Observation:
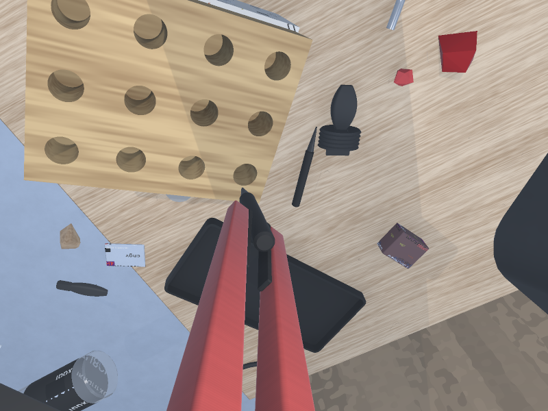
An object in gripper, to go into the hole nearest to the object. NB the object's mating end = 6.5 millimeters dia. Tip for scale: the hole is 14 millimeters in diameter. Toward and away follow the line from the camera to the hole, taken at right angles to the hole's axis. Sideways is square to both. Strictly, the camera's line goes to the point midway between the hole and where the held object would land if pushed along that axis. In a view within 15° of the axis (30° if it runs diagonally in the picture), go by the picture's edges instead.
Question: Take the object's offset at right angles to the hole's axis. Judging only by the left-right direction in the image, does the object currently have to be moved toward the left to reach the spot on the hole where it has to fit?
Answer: No
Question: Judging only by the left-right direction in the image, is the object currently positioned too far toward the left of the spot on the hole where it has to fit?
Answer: Yes
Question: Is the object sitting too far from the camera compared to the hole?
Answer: Yes
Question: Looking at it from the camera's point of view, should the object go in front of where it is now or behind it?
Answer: front
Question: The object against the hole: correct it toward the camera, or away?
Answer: toward the camera
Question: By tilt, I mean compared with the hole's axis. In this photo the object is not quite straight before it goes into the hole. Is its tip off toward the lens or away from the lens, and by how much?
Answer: Away from the lens, 18.9°
